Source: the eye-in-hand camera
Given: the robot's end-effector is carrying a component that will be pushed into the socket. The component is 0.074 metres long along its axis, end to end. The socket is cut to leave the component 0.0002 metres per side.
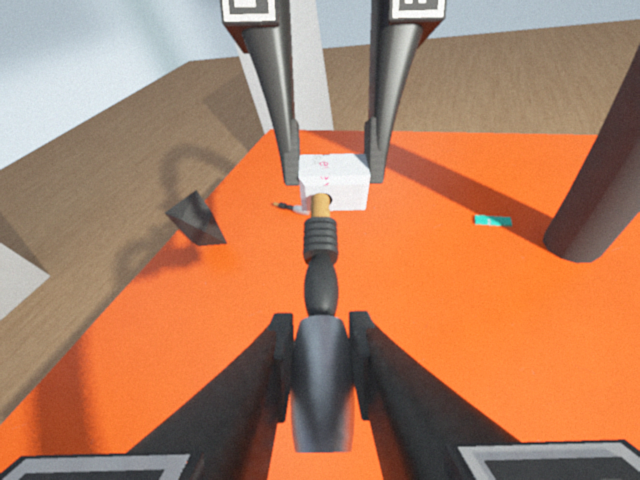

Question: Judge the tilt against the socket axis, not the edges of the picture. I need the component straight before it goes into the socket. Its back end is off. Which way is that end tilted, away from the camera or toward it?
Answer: Away from the camera.
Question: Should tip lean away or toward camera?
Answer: away
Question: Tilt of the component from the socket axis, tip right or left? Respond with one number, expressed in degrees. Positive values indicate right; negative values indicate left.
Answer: 1
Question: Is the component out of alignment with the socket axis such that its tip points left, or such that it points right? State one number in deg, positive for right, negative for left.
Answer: 1
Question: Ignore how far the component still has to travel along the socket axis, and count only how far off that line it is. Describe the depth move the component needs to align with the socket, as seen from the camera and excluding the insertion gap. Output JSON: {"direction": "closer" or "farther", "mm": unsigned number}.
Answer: {"direction": "farther", "mm": 3}
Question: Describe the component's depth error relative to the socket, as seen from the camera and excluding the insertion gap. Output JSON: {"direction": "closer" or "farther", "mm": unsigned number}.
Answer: {"direction": "closer", "mm": 3}
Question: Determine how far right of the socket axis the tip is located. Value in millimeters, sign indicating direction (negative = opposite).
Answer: -1
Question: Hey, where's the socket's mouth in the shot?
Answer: (323, 200)
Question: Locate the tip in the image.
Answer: (320, 198)
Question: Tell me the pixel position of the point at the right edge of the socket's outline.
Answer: (332, 199)
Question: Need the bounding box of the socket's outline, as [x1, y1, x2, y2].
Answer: [313, 193, 332, 207]
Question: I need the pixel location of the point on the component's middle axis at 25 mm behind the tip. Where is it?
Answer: (320, 257)
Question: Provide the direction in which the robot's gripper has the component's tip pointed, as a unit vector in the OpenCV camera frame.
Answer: [-0.01, -0.81, 0.59]
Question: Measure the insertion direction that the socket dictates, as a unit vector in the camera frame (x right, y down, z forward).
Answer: [-0.02, -0.76, 0.65]
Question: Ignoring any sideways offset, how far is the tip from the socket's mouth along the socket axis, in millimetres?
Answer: 3 mm
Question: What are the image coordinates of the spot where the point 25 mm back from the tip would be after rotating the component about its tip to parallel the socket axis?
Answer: (321, 253)
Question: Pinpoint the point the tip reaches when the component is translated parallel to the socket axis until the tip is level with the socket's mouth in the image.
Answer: (319, 193)
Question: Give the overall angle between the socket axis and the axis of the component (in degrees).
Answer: 5°
